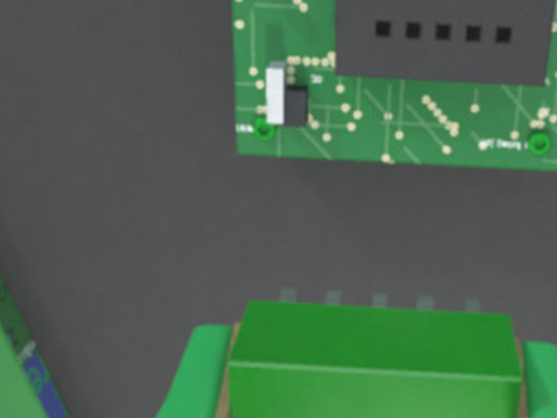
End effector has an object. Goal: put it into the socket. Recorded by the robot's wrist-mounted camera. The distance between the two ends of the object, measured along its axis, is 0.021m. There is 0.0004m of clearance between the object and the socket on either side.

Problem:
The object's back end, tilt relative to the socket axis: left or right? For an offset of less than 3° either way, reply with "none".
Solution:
none
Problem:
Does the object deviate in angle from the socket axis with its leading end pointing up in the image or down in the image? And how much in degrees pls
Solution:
0°
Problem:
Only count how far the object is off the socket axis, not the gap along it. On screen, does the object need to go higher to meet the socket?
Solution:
Yes
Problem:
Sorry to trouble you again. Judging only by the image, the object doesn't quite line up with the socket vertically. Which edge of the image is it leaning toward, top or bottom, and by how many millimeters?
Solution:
Bottom, 17 mm
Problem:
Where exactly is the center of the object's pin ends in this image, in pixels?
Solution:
(380, 299)
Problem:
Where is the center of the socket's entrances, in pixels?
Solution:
(443, 32)
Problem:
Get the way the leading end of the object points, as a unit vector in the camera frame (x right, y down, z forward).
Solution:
[0.04, -0.50, 0.87]
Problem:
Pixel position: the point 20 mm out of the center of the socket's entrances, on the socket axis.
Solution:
(448, 54)
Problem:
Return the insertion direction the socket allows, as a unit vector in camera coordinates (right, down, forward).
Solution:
[0.03, -0.50, 0.87]
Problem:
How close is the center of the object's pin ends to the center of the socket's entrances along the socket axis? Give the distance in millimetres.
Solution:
Can't tell exactly when looking along the axis: probably 63 to 80 mm. A side view would help.
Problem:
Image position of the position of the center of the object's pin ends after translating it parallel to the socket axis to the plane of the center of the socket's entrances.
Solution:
(388, 135)
